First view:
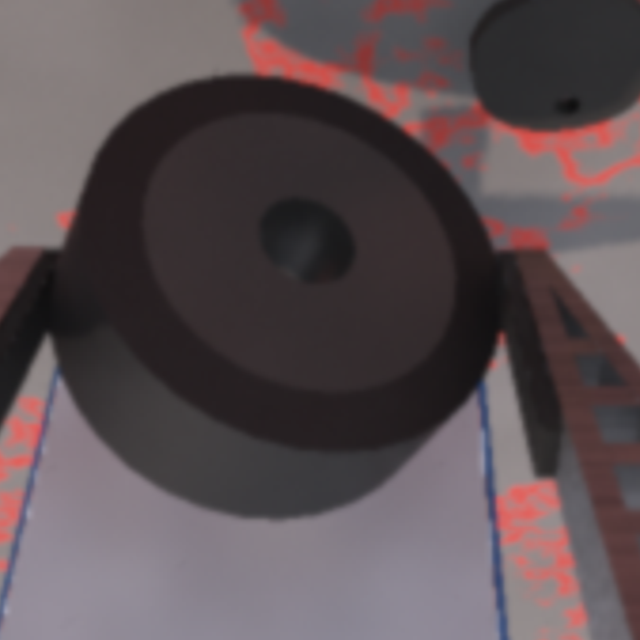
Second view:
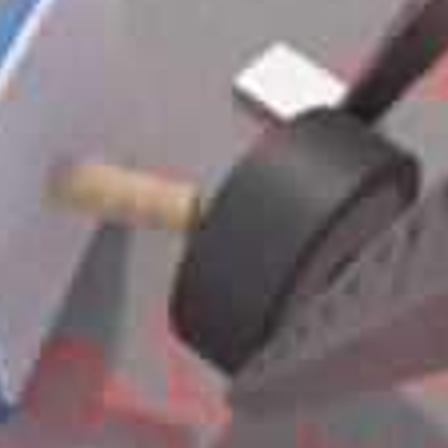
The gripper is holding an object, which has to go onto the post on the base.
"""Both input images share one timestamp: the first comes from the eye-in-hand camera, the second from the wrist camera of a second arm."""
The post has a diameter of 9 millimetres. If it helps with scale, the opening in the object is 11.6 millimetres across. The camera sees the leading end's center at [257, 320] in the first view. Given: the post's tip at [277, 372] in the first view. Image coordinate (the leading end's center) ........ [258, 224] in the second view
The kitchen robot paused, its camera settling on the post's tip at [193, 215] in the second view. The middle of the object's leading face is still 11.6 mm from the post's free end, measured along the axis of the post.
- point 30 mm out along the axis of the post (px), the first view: [265, 231]
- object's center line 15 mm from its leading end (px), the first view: [299, 253]
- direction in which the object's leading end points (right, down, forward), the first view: [-0.42, 0.64, 0.65]
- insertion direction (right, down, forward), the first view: [-0.05, 0.70, 0.71]
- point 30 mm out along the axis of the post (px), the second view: [355, 259]
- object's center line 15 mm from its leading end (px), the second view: [325, 270]
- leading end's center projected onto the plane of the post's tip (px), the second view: [197, 208]
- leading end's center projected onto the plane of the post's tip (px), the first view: [262, 369]
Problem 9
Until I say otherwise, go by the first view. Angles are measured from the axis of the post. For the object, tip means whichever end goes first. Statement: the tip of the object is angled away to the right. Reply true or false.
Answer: false
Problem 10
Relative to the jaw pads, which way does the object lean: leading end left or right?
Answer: left
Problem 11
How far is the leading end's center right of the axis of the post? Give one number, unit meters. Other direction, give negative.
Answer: -0.0019
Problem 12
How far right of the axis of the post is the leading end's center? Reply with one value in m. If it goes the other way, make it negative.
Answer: -0.0019
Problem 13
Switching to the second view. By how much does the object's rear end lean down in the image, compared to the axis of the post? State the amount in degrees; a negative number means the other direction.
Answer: 17.9
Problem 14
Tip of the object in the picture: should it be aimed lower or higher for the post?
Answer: lower
